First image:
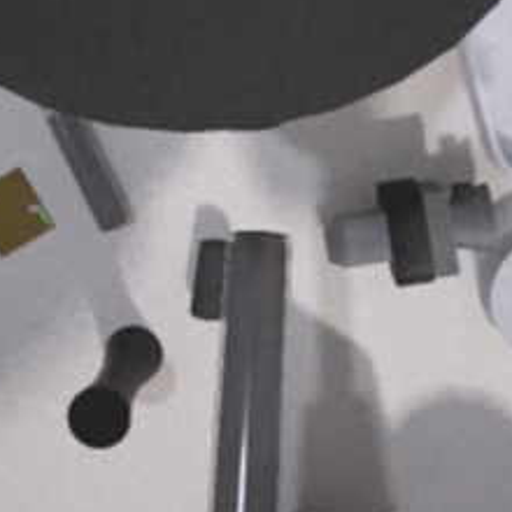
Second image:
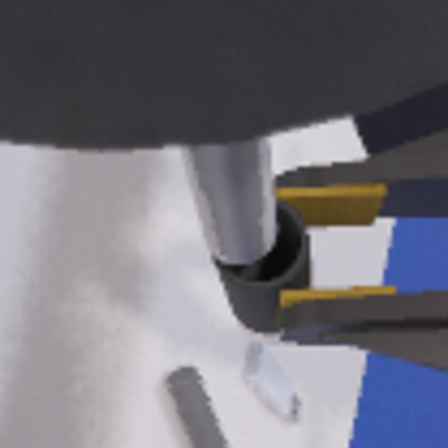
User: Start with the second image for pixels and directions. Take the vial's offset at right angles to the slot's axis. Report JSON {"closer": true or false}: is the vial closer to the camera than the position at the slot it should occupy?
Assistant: {"closer": true}

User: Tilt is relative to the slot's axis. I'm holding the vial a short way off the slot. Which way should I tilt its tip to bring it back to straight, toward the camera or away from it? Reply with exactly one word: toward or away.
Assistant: away

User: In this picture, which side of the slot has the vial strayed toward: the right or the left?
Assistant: It has strayed toward the left.

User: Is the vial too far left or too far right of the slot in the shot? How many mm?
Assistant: Left, 3.1 mm

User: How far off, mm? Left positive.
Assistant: 3.1 mm
